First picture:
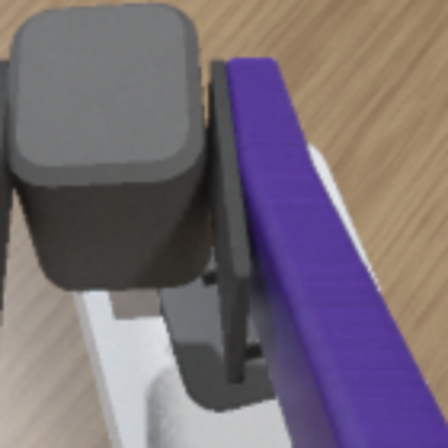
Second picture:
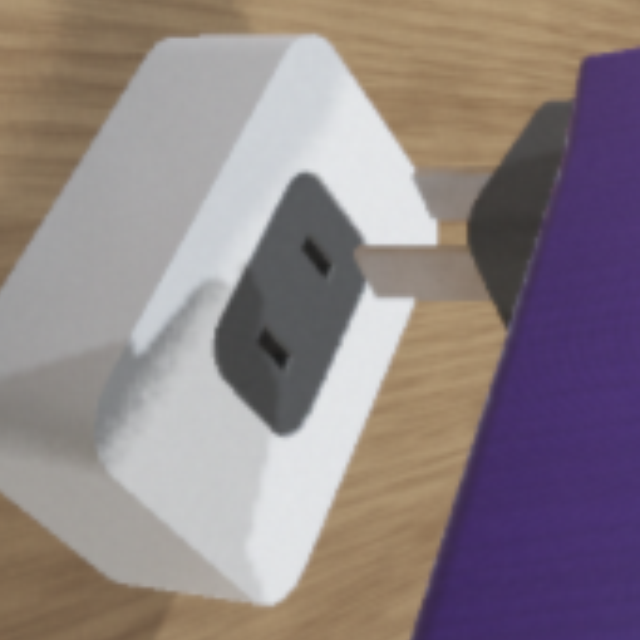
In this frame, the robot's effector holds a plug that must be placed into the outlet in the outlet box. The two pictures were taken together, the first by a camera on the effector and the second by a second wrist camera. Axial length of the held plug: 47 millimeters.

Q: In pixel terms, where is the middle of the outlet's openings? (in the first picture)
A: [237, 311]
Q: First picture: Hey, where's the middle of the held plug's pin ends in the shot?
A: [137, 270]
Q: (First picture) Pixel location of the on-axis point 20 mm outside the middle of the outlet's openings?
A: [245, 247]
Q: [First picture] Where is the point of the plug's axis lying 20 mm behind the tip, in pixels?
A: [123, 199]
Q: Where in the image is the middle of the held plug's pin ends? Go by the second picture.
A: [394, 232]
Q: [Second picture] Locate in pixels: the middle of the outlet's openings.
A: [298, 302]
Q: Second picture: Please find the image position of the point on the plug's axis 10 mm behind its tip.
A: [471, 231]
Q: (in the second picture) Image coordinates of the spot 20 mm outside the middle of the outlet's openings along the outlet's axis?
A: [442, 310]
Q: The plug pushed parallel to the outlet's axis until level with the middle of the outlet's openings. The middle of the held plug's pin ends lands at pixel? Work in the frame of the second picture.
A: [236, 225]
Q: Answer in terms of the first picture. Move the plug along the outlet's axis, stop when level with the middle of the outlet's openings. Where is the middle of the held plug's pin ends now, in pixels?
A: [137, 336]
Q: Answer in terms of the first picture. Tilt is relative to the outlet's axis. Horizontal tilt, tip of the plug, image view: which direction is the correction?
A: Left
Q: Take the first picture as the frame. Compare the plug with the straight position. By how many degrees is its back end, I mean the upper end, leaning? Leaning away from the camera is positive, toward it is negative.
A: -2°
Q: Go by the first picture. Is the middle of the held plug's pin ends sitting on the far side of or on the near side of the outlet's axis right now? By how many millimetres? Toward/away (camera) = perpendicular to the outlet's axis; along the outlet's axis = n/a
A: 5.1 mm to the near side
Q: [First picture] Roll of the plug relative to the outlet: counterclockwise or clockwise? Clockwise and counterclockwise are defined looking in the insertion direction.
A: clockwise
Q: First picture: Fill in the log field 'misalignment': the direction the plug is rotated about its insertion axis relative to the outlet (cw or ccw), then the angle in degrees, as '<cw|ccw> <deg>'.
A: cw 15
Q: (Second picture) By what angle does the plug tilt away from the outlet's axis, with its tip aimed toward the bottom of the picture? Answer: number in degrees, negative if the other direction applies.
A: 2
